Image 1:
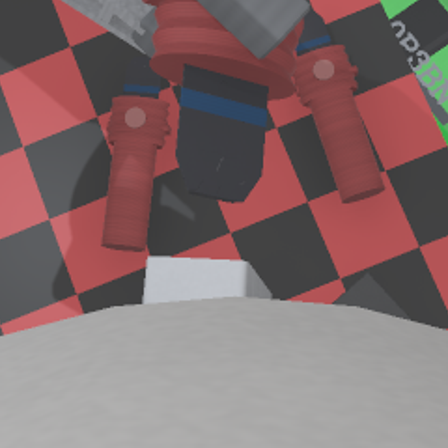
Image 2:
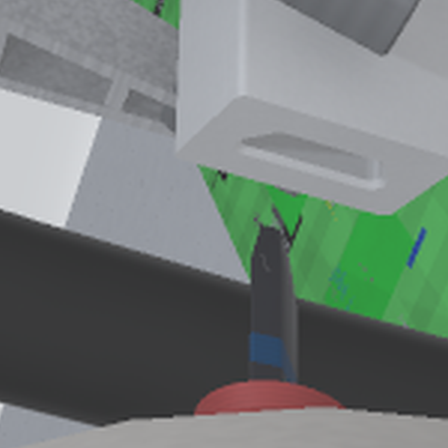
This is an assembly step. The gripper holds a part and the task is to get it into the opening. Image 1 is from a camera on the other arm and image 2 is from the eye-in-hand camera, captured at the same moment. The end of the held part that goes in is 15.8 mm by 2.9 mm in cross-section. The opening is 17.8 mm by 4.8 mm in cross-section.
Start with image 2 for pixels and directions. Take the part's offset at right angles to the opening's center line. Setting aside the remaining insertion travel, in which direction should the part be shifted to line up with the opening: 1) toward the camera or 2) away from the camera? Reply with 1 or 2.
2
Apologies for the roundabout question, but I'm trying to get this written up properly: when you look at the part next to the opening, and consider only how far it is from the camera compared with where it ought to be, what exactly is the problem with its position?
It's too close to the camera
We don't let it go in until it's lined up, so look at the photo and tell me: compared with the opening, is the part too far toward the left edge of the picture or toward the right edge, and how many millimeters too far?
Toward the left edge, 5 mm
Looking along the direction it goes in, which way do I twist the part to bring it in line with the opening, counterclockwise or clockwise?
Twist it 51.3° counterclockwise.
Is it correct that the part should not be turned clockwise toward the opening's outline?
Yes
